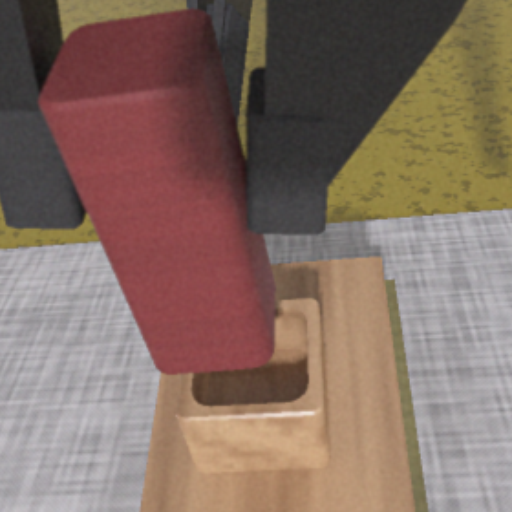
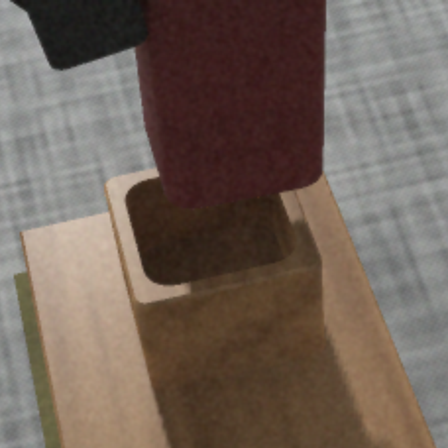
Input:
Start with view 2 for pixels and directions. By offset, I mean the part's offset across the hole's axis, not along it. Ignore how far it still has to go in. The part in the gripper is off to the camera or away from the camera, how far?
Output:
Away from the camera, 1 mm.
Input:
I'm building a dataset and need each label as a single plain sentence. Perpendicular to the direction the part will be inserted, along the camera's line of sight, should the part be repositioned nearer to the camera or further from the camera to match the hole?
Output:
It should be repositioned nearer to the camera.
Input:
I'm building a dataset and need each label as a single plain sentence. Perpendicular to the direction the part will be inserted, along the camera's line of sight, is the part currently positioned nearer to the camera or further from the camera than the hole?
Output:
It is positioned further from the camera.
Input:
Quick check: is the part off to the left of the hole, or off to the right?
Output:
It's off to the right.
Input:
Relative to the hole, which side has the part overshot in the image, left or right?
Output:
Right
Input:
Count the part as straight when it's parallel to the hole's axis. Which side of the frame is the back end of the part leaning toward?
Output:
Right
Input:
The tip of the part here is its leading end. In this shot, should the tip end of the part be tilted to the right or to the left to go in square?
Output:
It should be tilted to the right.
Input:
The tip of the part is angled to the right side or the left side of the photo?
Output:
It is angled to the left side.
